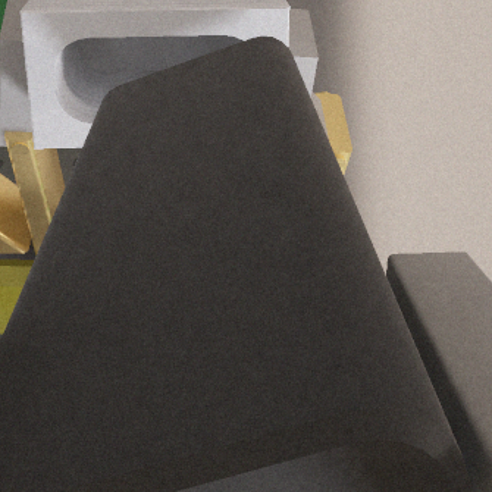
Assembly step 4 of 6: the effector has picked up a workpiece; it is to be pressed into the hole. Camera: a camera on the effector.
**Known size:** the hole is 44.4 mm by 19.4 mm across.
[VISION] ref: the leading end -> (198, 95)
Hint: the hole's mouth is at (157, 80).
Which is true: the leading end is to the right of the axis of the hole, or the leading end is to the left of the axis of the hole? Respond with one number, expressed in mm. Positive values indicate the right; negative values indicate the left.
8.4
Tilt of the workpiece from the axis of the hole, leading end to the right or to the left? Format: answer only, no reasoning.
Right
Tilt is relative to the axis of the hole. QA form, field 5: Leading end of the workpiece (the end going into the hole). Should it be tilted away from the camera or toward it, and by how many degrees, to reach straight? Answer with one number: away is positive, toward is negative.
-1.7°
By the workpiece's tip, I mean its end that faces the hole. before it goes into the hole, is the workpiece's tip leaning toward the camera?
no
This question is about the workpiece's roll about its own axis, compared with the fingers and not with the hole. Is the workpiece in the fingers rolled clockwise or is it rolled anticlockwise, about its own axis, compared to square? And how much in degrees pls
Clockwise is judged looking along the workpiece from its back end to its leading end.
19.2° anticlockwise
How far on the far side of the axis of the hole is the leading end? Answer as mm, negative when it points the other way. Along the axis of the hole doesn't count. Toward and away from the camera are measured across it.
-0.6
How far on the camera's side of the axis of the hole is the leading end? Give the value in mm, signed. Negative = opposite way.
0.6
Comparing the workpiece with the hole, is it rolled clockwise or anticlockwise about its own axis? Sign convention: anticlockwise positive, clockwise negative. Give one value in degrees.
19.6
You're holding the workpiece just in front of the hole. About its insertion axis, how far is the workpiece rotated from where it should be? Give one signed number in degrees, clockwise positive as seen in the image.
-19.6°
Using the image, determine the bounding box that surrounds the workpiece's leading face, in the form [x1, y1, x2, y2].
[108, 42, 290, 145]
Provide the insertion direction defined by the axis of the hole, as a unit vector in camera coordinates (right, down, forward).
[-0.02, -0.38, 0.92]
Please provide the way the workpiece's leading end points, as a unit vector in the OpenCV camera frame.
[0.02, -0.35, 0.93]
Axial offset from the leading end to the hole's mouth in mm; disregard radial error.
12.1 mm
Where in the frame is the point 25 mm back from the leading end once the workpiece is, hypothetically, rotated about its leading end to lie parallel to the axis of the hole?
(203, 144)
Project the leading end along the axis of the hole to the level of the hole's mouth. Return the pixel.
(196, 77)
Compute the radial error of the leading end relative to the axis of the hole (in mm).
8.4
